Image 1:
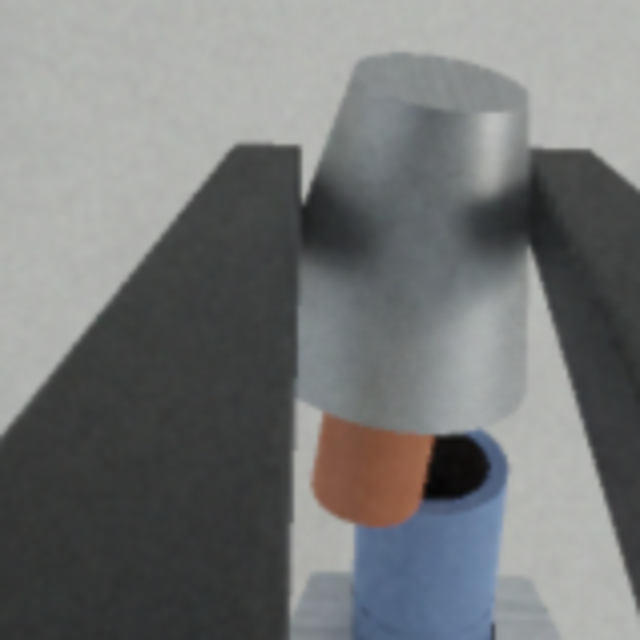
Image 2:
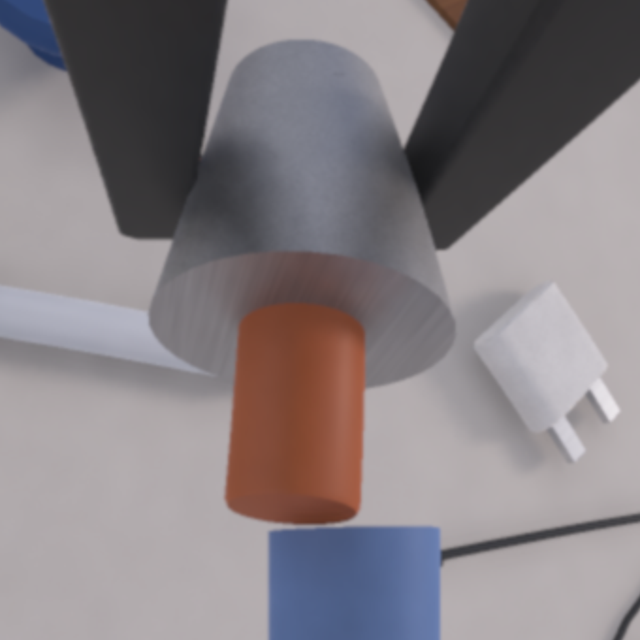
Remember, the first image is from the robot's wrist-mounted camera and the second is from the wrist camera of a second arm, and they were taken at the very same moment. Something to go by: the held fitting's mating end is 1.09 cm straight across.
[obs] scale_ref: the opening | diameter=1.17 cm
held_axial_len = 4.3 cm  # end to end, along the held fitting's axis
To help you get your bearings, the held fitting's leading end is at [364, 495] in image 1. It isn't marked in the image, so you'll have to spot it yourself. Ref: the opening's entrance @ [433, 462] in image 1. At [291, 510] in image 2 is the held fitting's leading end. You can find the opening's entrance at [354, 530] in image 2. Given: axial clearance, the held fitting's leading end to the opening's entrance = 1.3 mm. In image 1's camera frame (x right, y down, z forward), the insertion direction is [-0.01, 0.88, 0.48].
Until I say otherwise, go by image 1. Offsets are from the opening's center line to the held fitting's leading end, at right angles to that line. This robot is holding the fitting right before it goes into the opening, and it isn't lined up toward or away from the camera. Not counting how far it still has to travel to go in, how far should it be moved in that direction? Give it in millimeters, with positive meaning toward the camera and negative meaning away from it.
-7 mm
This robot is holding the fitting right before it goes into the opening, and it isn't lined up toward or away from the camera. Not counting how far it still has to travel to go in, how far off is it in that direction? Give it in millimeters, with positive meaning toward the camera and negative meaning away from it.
+7 mm
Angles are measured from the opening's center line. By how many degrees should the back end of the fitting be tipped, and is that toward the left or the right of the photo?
6°, toward the left.
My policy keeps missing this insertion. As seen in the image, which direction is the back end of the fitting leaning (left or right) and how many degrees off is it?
Right, 6 degrees
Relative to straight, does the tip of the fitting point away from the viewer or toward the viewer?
toward
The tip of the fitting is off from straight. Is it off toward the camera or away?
toward
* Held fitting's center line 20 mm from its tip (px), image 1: [397, 315]
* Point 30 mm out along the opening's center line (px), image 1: [452, 213]
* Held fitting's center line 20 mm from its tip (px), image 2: [303, 287]
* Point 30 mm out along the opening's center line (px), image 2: [335, 216]
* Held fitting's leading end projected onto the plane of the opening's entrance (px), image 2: [292, 527]
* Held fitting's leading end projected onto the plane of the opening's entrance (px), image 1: [363, 505]
